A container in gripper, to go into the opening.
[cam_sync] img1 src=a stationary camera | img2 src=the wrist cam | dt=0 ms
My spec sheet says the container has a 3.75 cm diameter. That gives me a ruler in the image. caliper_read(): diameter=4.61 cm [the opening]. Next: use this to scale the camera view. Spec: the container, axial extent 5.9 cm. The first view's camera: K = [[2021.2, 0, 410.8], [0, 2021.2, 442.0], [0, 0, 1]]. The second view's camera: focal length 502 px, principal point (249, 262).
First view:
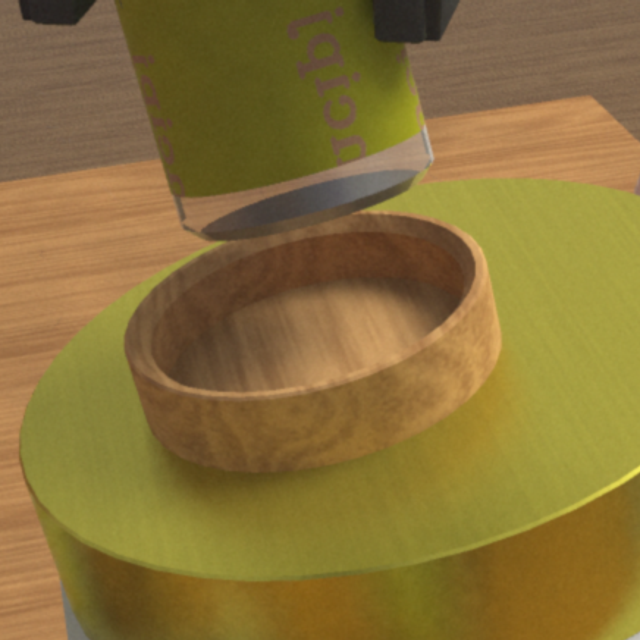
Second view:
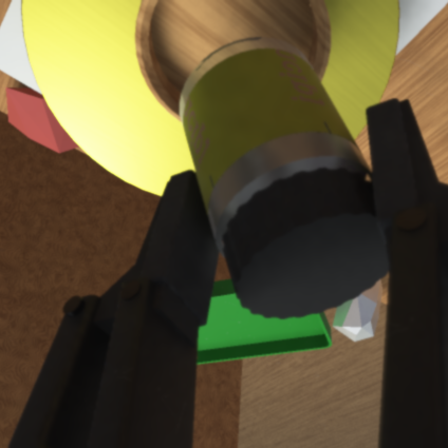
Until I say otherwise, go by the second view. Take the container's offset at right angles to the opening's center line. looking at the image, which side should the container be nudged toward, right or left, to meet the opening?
left

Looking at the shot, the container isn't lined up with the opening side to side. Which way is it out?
Right

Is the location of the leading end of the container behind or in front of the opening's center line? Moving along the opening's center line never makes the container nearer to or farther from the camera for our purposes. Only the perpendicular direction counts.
behind

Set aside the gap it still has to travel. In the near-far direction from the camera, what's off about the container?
It's too far from the camera.

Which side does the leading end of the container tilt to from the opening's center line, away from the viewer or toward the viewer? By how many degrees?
10° toward

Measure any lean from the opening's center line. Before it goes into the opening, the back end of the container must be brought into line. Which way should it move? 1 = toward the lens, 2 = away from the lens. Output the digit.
1

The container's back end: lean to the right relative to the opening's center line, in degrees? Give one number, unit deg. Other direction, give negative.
11
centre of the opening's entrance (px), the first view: (303, 297)
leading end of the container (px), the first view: (310, 204)
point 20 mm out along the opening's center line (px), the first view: (270, 171)
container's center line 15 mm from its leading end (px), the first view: (282, 102)
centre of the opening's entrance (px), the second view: (234, 52)
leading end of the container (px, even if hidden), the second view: (247, 99)
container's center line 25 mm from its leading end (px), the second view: (273, 161)
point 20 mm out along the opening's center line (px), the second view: (237, 85)
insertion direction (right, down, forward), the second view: [-0.06, -0.71, 0.71]
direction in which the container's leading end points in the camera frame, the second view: [-0.26, -0.79, 0.56]
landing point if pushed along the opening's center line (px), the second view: (245, 82)
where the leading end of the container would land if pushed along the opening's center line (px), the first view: (326, 265)

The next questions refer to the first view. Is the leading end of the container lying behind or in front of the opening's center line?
behind
